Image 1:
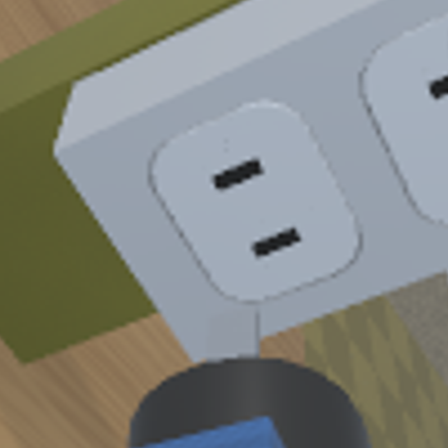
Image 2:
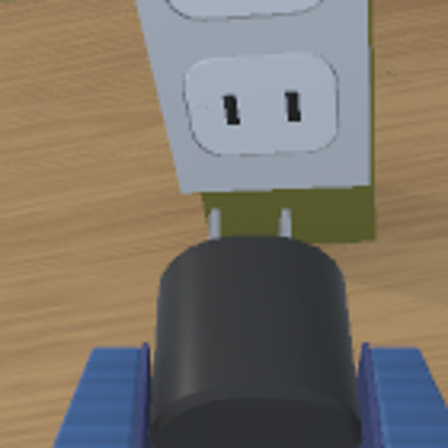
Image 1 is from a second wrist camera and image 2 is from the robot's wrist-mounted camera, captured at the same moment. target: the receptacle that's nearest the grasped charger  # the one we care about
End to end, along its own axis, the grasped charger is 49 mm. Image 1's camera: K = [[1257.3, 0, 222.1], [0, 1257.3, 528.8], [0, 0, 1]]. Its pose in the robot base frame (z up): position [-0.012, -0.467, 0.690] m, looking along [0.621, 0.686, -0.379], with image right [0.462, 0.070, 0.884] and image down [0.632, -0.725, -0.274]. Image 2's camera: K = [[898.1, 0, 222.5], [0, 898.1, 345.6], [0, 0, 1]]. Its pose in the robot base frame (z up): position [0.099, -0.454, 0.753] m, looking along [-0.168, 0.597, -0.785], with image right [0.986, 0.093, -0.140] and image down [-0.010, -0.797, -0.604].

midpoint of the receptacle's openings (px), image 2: (262, 108)
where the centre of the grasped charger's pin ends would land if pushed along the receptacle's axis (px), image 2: (261, 105)
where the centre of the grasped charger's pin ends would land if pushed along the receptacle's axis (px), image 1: (261, 208)
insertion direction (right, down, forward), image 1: [0.07, -0.72, 0.69]
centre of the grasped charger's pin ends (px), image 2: (249, 220)
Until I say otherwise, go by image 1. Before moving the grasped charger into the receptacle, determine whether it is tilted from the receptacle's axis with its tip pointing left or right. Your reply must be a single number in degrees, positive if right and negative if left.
-4
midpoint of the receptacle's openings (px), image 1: (257, 209)
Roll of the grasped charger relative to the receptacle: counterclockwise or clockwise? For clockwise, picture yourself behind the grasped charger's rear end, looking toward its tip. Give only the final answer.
clockwise
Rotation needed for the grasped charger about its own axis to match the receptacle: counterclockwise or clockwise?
counterclockwise
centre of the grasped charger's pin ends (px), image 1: (249, 348)
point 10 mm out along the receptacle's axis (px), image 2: (258, 140)
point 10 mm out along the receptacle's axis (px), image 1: (253, 248)
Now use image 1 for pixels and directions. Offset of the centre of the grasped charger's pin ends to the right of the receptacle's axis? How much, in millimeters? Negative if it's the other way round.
0.7
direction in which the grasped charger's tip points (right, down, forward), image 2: [0.00, -0.78, 0.63]
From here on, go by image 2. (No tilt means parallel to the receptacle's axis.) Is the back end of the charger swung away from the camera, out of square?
No
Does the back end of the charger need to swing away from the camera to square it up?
Yes
